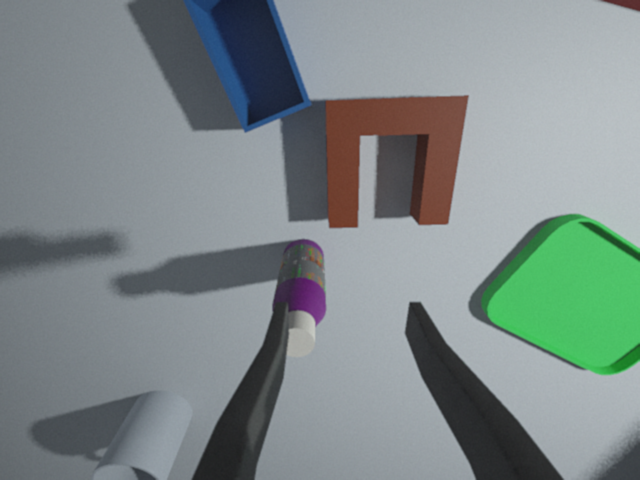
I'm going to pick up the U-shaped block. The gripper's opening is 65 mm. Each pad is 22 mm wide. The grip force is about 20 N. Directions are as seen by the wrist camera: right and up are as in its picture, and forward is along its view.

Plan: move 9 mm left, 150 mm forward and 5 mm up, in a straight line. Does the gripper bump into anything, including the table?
Yes

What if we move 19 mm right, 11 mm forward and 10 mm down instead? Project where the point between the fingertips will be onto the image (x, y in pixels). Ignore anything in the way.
(377, 331)

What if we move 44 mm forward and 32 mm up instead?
(341, 256)

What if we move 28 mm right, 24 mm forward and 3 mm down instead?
(388, 312)

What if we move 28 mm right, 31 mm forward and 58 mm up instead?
(385, 217)

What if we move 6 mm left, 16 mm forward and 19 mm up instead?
(334, 280)

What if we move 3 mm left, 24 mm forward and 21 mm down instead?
(339, 342)

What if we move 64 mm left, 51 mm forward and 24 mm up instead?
(251, 266)
